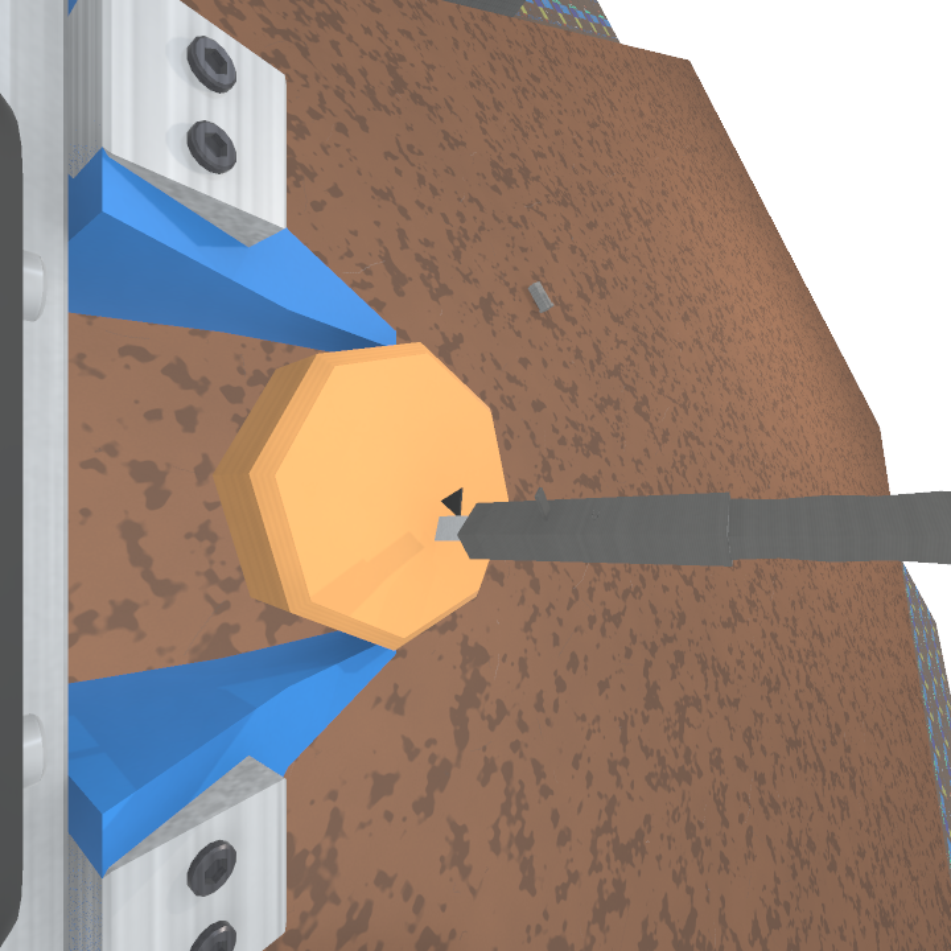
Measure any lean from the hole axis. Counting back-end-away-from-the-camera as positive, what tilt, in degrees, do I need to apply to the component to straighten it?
-11 degrees

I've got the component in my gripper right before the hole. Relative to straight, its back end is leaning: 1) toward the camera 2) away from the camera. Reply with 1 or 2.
2

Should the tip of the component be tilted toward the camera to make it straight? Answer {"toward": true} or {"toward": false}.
{"toward": false}

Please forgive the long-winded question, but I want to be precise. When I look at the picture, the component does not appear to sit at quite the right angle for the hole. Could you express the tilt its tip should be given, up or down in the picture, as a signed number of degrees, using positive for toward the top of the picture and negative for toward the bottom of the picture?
+4°

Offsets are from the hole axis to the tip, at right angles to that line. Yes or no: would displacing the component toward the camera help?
No

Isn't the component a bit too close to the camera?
Yes

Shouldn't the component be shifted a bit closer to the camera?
No

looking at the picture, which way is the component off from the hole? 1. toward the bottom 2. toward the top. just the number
1

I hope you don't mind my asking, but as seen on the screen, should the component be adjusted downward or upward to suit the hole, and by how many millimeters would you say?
Upward, 5.0 mm

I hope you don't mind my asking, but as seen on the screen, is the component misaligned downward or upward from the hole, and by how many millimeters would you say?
Downward, 5.0 mm

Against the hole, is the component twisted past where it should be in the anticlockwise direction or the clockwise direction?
anticlockwise

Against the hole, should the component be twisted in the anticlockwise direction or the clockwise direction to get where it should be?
clockwise

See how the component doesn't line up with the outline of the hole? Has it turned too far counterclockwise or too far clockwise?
counterclockwise
